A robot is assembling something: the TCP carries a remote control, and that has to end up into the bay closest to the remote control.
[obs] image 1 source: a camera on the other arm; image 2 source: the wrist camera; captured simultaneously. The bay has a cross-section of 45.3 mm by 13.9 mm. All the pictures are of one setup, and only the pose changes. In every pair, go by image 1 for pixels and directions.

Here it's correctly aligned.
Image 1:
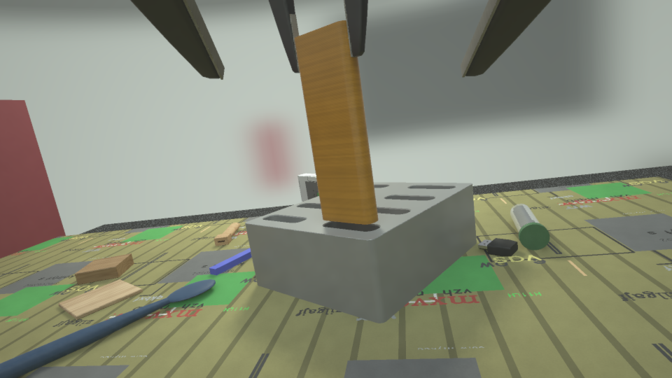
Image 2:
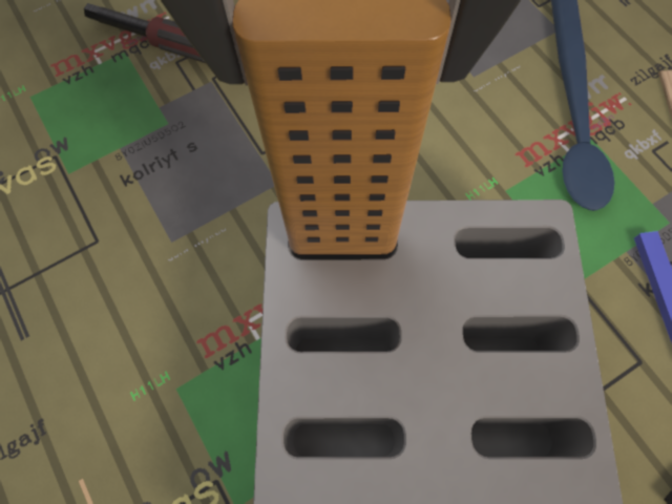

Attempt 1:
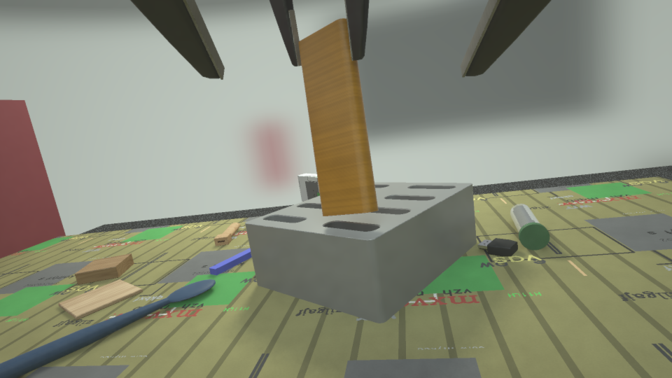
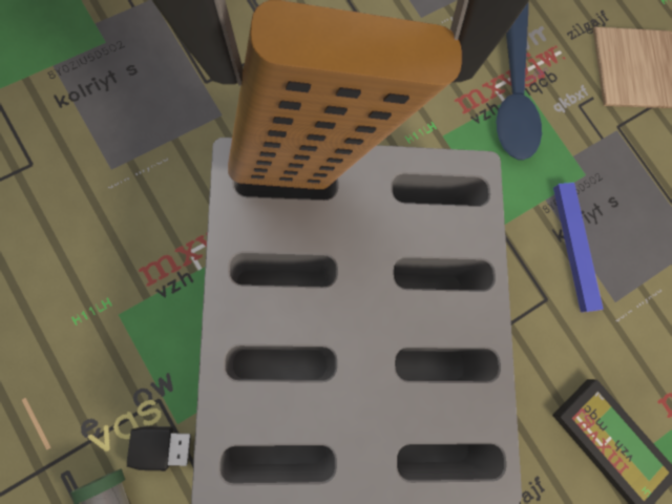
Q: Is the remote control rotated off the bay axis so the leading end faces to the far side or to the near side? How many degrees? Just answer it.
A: 11 degrees to the near side
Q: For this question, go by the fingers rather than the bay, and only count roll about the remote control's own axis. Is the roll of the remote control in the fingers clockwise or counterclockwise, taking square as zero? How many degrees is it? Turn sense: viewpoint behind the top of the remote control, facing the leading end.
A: 2 degrees clockwise
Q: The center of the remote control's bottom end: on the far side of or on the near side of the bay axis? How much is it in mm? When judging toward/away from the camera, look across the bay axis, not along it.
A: 2.9 mm to the near side
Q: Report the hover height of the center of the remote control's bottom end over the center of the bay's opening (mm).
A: 9.4
